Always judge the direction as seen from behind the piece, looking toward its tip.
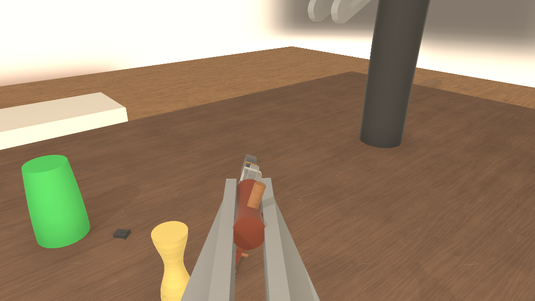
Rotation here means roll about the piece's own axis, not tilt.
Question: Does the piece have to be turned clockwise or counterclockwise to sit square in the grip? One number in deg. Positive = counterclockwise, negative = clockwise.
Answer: 19
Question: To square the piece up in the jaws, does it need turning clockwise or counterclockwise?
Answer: Counterclockwise
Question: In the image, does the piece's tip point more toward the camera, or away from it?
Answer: Away
